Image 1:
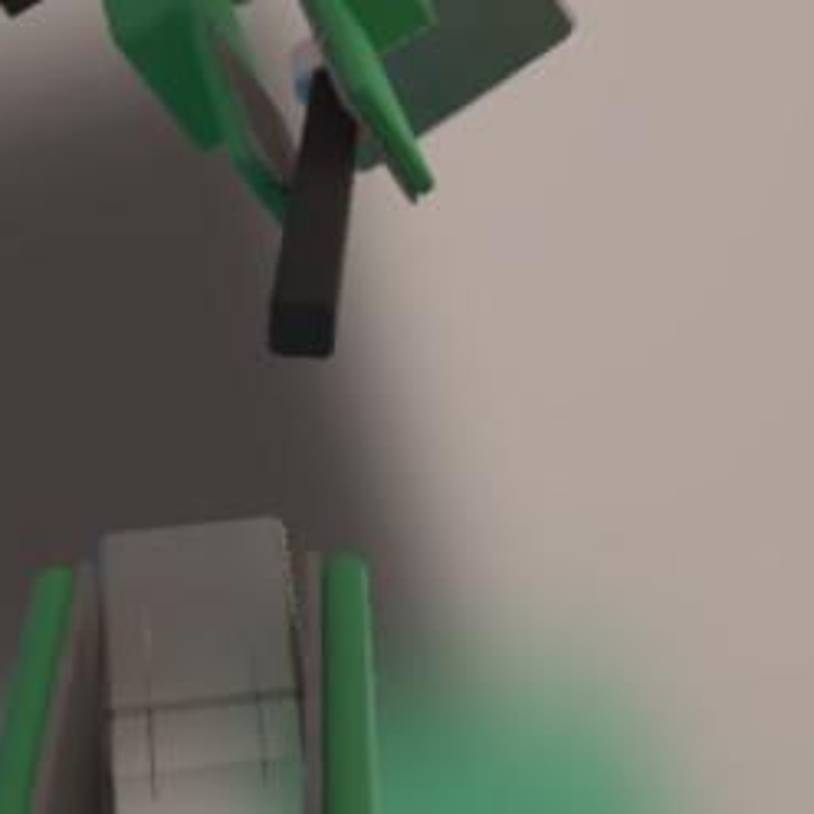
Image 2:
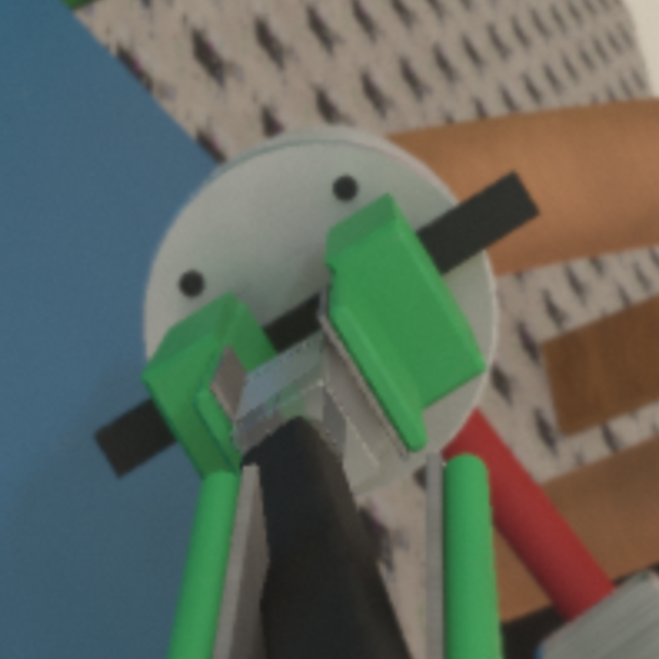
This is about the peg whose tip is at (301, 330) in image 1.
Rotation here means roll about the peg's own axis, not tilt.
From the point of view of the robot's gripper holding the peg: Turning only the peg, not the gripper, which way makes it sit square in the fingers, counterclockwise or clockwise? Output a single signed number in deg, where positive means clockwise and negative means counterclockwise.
31.8
